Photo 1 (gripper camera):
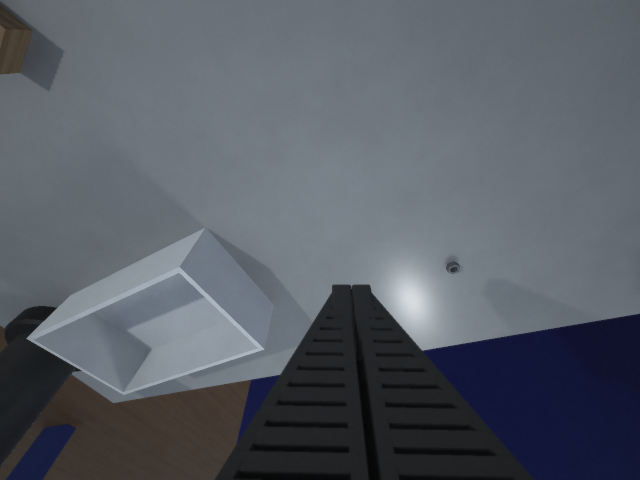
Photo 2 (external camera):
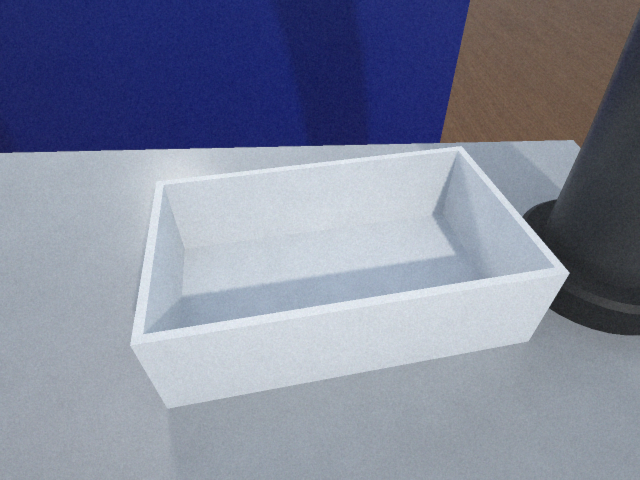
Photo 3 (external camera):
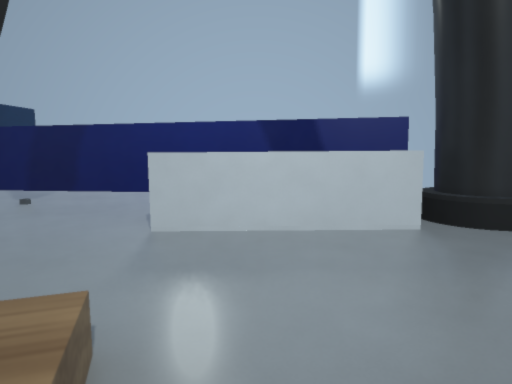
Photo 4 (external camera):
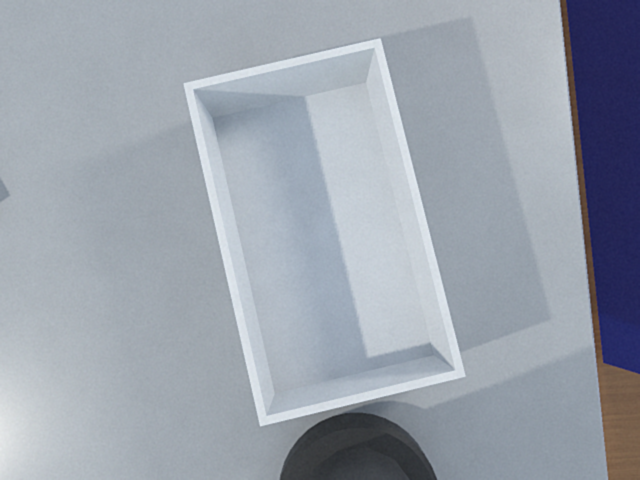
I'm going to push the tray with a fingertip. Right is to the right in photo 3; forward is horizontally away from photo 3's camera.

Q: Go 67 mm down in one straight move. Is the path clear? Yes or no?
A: Yes
